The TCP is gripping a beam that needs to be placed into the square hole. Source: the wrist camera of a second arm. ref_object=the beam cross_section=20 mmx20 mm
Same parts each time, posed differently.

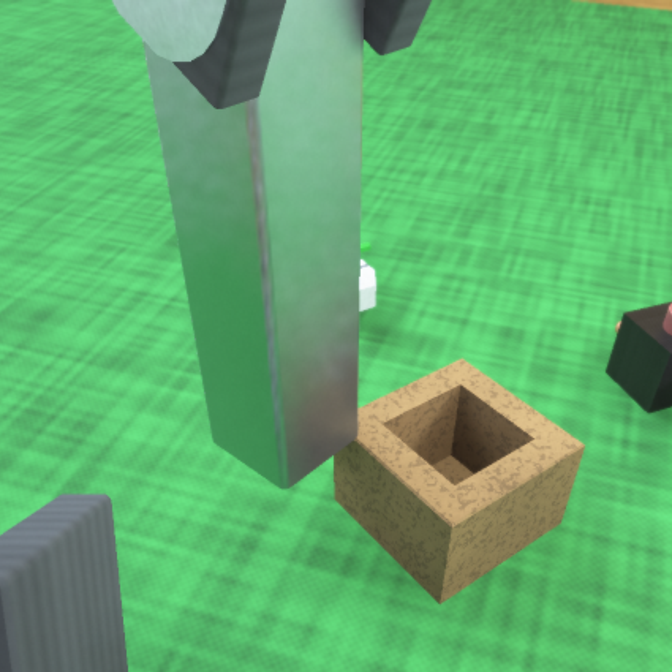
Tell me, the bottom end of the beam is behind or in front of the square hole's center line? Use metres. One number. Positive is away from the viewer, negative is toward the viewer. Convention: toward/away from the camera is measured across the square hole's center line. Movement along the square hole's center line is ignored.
-0.0036
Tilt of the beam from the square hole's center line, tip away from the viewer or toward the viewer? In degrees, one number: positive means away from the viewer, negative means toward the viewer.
0
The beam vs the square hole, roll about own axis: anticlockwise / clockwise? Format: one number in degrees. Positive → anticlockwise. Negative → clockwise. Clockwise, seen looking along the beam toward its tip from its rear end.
11
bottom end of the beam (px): (285, 437)
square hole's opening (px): (457, 431)

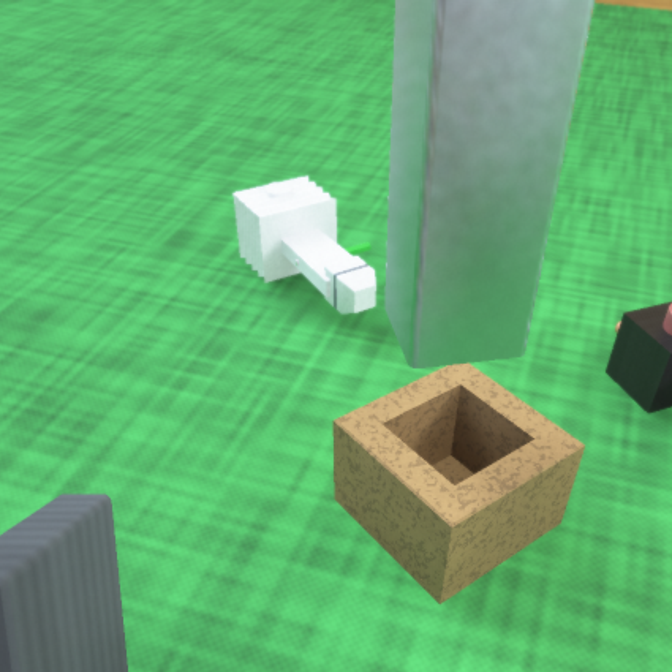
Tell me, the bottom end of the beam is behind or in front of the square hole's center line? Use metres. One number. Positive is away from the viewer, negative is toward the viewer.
0.0019
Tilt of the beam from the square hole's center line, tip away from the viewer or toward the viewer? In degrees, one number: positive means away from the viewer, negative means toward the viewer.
0
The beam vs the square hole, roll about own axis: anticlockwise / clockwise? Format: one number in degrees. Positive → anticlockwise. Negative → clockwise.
-26
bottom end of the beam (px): (452, 329)
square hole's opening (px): (457, 431)

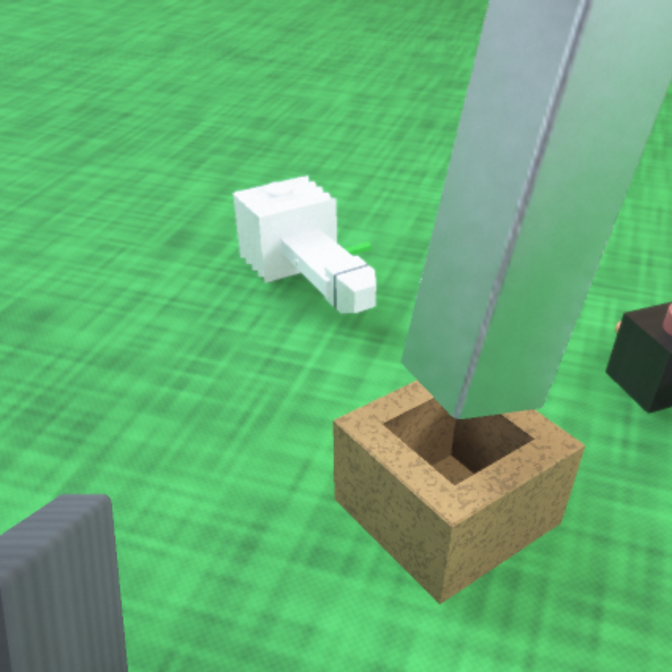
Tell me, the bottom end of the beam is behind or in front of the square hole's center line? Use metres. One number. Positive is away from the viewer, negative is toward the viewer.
0.0015
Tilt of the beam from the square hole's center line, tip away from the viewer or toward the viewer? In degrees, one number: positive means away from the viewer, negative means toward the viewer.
-10
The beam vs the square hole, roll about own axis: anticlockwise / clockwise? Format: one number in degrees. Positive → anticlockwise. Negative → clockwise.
-11
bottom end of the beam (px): (471, 383)
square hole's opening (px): (457, 431)

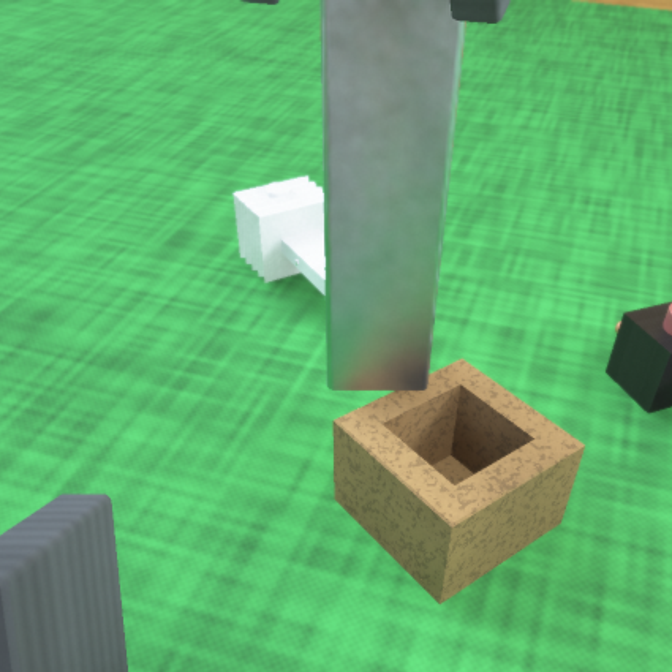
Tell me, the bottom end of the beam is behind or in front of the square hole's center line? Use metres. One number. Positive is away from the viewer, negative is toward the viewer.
0.0172
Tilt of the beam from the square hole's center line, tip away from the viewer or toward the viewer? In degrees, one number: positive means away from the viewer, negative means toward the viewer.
0
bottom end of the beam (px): (376, 359)
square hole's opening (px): (457, 431)

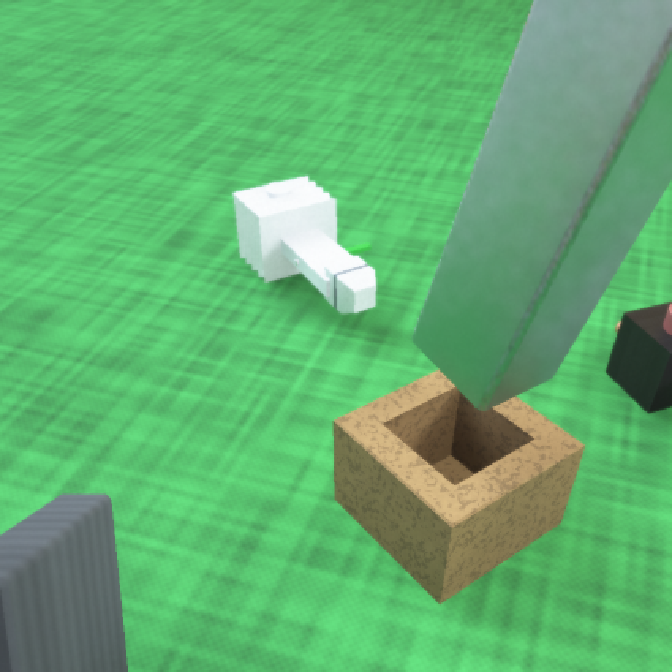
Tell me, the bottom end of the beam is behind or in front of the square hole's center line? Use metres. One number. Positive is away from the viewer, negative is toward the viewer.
0.0050
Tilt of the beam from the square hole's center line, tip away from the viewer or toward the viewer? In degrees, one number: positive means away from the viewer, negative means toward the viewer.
5
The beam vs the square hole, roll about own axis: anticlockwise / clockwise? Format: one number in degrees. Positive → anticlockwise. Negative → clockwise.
1
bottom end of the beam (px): (483, 356)
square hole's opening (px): (457, 431)
